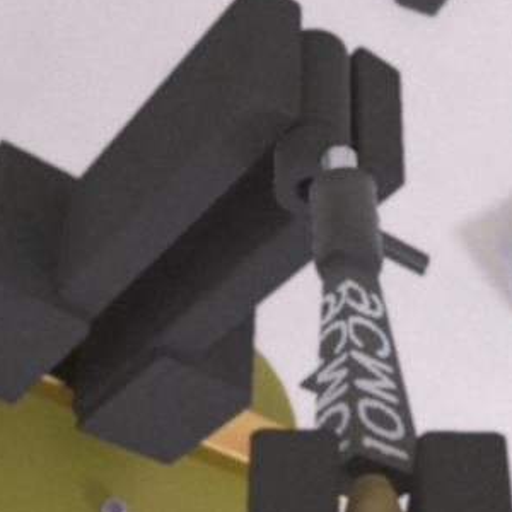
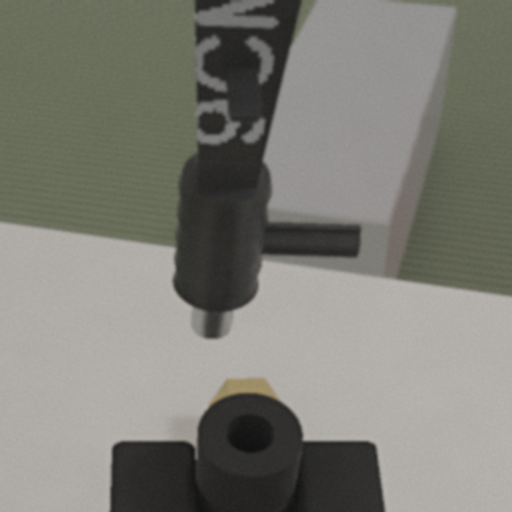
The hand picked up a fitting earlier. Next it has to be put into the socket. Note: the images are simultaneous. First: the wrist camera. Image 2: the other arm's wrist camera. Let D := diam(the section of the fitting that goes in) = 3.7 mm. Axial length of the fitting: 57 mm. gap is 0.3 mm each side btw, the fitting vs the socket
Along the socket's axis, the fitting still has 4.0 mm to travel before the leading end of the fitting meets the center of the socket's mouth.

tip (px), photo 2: (211, 325)
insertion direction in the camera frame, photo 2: [0.00, 0.58, 0.82]
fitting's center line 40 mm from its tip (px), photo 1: (368, 469)
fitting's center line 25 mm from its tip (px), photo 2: (237, 63)
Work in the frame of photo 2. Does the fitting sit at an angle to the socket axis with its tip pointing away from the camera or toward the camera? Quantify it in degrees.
toward, 3°
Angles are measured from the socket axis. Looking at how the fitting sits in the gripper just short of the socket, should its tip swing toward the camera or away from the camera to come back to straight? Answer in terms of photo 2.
Its tip should swing 3° away from the camera.
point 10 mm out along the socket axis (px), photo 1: (312, 255)
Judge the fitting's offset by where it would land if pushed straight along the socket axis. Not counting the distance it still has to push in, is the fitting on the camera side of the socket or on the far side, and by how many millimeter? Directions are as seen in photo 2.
On the far side, 8.4 mm.
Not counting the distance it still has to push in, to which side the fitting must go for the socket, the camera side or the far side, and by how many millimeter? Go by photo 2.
To the camera side, 8.4 mm.
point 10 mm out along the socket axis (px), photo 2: (258, 354)
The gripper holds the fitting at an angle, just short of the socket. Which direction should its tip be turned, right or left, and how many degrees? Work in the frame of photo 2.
Right, 2 degrees
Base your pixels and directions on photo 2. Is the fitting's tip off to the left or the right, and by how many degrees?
The left, 2°
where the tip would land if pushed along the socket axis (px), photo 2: (209, 356)
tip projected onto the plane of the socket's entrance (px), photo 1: (339, 132)
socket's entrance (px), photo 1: (312, 190)
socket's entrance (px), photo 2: (250, 433)
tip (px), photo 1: (339, 158)
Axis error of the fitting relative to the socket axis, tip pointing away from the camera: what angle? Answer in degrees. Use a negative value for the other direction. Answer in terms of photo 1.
0
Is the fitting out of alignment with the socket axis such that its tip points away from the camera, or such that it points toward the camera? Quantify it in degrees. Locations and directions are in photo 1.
0°
